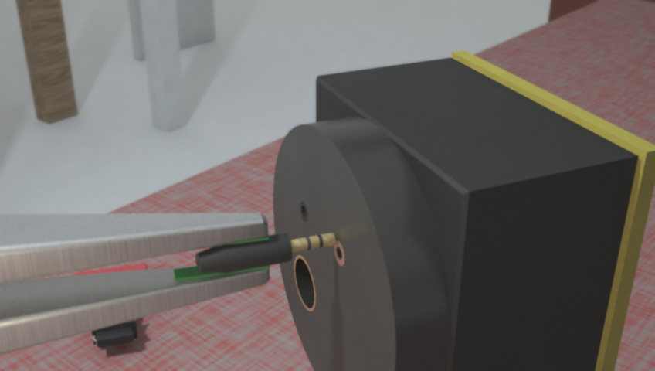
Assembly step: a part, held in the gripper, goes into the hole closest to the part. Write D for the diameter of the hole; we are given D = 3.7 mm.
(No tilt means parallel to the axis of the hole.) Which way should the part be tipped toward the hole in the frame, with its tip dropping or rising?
rising
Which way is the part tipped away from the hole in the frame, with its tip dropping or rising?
dropping
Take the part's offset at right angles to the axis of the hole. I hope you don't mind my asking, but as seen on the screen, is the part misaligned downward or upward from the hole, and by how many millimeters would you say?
Upward, 4.2 mm
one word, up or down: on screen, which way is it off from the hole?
up
